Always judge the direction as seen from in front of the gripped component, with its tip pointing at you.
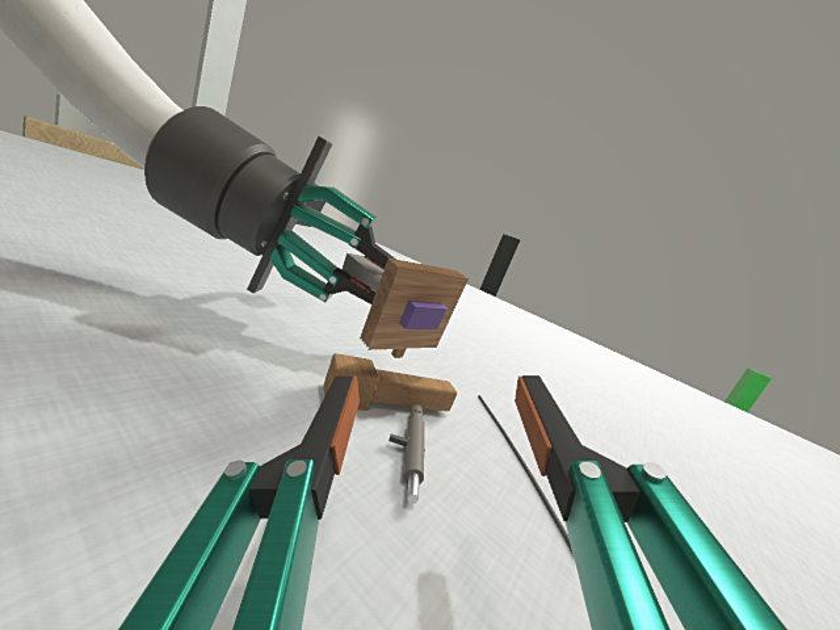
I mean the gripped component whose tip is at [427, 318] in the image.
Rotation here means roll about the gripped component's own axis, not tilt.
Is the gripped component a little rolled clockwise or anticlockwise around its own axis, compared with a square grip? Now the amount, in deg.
anticlockwise, 9.5 degrees
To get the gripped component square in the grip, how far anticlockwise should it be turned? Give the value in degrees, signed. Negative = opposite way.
-9.5
